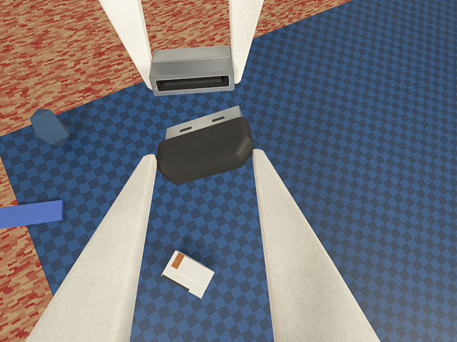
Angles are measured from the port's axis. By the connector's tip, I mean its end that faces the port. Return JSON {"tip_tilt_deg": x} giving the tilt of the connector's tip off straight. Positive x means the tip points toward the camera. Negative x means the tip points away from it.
{"tip_tilt_deg": -3.8}
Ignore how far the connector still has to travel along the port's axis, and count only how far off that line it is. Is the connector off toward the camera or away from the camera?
away from the camera
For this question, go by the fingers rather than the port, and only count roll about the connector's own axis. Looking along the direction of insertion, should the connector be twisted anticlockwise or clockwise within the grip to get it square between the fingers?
clockwise
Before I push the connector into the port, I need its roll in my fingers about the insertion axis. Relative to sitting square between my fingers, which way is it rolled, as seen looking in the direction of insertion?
Counterclockwise
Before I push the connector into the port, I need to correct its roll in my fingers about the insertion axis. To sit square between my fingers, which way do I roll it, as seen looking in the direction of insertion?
Clockwise
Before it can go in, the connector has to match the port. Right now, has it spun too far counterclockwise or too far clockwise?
counterclockwise
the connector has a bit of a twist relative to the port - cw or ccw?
ccw
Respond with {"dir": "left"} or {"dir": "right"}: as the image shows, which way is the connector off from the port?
{"dir": "right"}
